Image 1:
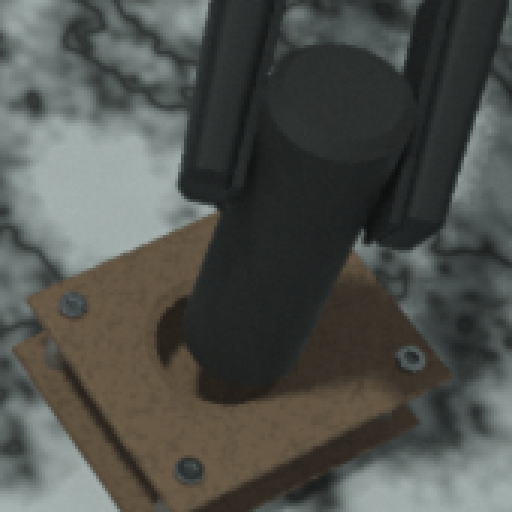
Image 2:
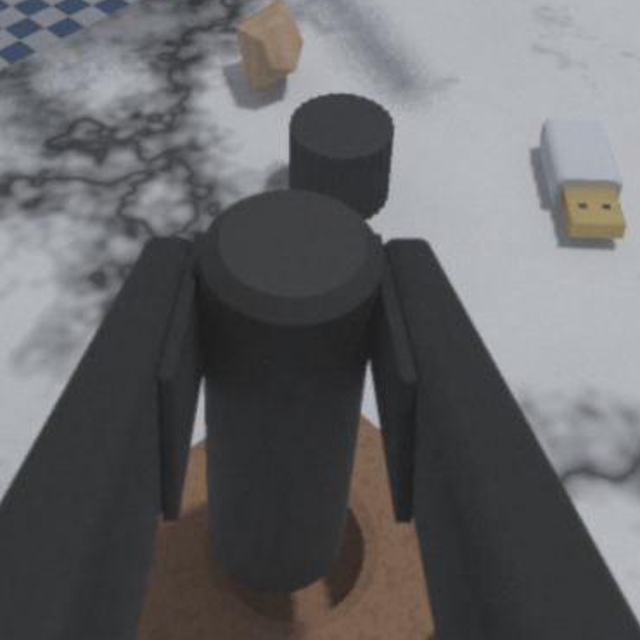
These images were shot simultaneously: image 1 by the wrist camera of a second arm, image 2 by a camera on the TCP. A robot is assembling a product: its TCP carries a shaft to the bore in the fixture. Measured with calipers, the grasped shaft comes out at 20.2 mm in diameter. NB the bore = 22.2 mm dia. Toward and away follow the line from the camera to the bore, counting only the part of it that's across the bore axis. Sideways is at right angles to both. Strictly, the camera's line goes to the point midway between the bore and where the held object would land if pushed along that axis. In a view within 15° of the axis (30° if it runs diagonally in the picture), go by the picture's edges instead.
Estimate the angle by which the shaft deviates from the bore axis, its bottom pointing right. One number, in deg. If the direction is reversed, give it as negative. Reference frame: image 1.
2

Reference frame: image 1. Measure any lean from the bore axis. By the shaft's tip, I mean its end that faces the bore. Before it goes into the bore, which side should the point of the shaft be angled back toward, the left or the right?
It should be angled back toward the left.
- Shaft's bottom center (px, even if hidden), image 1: (240,339)
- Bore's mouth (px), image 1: (222,343)
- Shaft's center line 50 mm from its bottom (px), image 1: (320,149)
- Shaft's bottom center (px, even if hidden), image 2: (275,531)
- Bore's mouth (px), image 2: (291,542)
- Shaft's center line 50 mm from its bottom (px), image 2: (287,313)
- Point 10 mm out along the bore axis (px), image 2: (291,507)
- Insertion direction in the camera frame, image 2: [0.00, 0.79, 0.62]
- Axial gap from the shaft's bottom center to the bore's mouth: 2.7 mm
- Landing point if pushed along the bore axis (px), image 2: (275,540)
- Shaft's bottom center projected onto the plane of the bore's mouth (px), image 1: (235,347)

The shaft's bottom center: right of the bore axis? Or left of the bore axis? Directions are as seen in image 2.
Left

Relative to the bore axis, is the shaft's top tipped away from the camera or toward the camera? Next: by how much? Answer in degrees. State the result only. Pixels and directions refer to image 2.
0°

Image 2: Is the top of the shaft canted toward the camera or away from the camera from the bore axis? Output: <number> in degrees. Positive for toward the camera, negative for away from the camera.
0
